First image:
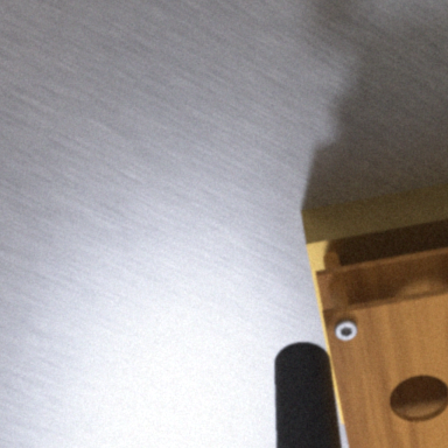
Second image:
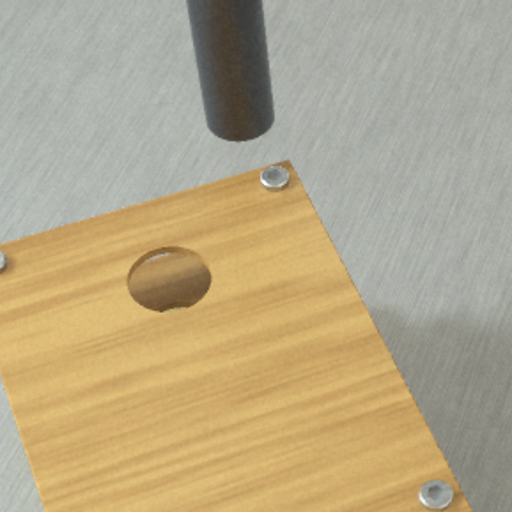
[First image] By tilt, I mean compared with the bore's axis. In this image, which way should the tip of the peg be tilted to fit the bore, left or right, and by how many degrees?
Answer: Left, 1.8 degrees
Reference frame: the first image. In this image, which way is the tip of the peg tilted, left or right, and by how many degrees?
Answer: Right, 1.8 degrees
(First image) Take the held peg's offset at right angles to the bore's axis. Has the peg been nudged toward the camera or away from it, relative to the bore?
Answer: Toward it
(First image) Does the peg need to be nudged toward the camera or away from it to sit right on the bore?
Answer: Away from it
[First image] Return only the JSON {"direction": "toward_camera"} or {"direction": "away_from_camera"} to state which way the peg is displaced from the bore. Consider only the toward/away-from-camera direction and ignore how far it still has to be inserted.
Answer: {"direction": "toward_camera"}
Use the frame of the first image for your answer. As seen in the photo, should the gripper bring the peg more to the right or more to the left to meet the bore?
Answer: It should bring it more to the right.
